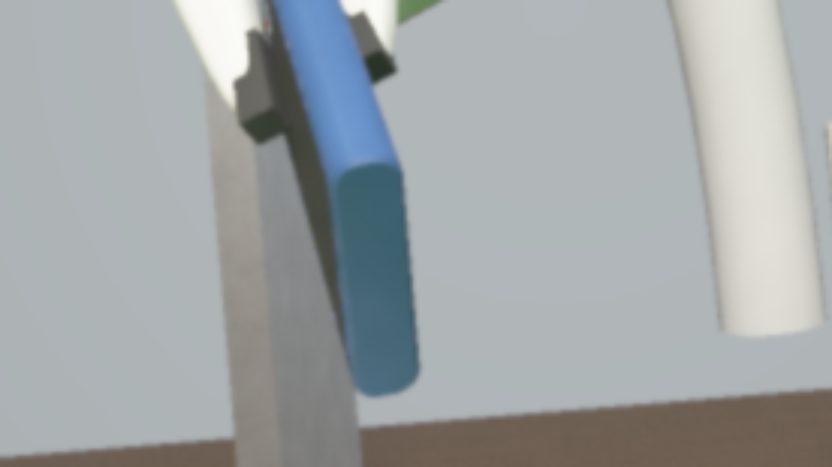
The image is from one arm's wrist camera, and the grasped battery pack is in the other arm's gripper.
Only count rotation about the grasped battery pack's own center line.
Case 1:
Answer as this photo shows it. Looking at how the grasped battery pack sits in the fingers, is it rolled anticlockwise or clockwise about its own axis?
Clockwise

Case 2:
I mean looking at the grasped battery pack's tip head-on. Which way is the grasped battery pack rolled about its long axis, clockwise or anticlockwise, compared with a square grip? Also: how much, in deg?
Clockwise, 25°

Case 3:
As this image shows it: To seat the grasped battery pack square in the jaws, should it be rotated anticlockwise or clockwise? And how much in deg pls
Anticlockwise, 25°

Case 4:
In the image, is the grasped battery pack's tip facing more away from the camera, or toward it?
Toward

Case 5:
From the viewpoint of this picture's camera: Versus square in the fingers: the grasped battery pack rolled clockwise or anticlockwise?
Clockwise
